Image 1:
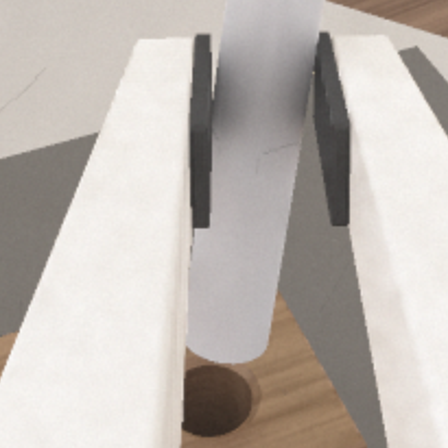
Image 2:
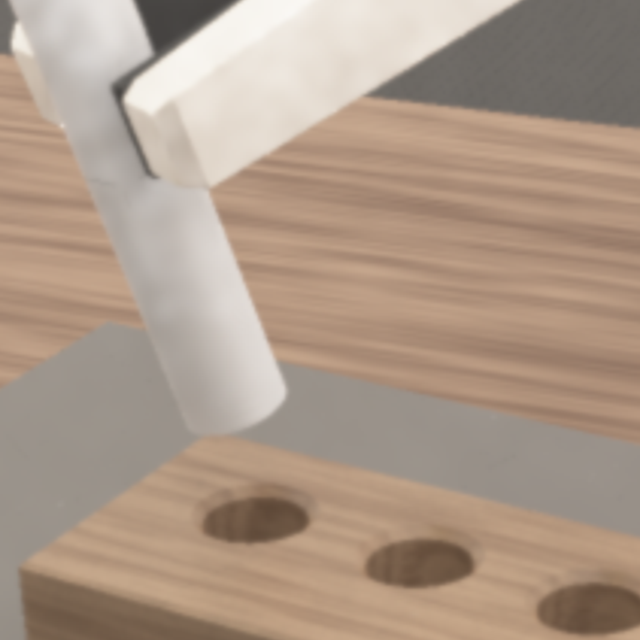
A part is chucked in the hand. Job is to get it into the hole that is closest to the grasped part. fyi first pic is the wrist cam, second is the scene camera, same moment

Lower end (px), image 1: [224, 336]
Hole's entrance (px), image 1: [209, 394]
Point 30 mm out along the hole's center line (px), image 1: [202, 207]
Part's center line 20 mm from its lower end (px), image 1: [248, 176]
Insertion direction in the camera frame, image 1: [0.01, 0.80, 0.60]
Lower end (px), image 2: [236, 406]
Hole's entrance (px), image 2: [255, 513]
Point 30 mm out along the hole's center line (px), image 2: [235, 207]
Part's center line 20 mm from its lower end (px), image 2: [158, 214]
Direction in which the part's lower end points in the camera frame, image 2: [0.31, 0.81, 0.50]
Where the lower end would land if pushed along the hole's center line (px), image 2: [243, 506]
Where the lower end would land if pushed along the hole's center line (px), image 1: [226, 394]
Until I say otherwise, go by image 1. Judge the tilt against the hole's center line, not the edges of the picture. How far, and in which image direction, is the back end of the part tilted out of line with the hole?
8.4° to the right
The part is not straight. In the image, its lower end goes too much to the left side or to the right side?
left
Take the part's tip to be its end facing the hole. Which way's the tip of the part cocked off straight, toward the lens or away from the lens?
Toward
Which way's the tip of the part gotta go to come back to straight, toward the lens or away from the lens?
Away
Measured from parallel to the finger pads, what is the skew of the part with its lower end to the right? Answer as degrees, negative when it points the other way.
-8.1
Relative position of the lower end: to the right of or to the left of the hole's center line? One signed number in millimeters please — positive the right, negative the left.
1.9
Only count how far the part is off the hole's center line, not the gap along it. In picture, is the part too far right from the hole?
Yes
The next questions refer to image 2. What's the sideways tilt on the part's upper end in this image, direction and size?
Left, 16.4°
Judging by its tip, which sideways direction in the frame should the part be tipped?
Left
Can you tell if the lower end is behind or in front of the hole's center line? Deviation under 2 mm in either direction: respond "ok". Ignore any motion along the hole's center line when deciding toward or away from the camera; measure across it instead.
ok
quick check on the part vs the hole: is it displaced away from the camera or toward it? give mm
away from the camera, 1.6 mm
